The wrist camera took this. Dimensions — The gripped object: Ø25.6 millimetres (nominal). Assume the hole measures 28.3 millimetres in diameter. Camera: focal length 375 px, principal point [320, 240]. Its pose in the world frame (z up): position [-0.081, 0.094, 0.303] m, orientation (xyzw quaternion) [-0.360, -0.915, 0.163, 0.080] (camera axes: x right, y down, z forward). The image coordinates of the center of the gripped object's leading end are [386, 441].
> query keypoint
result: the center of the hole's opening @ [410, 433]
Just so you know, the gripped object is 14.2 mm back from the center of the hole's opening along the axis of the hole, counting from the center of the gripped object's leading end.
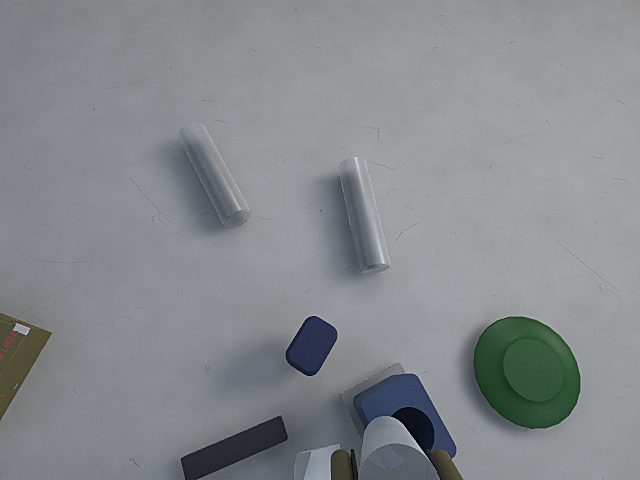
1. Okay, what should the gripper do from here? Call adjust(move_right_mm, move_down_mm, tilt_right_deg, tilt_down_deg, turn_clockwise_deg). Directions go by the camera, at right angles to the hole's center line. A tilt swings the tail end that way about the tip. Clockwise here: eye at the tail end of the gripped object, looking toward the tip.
adjust(17.2, -2.4, 9, 0, 0)

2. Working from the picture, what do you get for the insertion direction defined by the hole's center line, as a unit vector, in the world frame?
[0.00, 0.00, -1.00]

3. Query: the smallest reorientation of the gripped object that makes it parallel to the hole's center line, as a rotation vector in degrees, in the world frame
[-6, -7, 0]

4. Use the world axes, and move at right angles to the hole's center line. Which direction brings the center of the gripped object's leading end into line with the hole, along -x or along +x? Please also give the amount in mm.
-x, 14.1 mm

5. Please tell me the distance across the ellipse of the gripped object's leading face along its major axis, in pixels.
48 px

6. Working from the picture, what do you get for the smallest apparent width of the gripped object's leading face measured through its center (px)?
42 px

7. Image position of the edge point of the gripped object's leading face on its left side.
[365, 440]

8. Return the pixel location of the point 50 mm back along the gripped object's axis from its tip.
[391, 459]

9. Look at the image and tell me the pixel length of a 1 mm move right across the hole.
1.7

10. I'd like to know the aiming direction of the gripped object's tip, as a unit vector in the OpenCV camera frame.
[0.13, 0.35, 0.93]

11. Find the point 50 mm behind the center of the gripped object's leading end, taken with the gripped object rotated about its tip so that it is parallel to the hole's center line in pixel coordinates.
[409, 458]

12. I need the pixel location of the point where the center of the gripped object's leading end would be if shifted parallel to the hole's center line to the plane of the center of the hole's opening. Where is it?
[381, 437]
